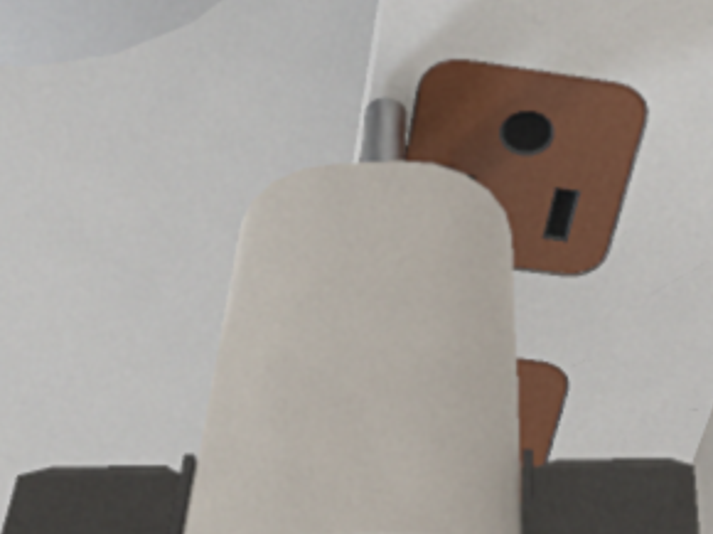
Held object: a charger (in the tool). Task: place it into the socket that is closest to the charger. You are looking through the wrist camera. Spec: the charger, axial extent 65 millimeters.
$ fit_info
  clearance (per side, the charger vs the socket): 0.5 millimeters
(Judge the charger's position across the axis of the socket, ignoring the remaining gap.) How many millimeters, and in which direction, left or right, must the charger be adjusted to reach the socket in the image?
15 mm, right

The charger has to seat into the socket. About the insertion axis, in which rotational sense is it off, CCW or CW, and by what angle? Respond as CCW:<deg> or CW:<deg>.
CCW:13

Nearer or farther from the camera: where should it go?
farther

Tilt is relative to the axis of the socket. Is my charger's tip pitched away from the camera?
No.

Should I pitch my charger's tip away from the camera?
Yes.
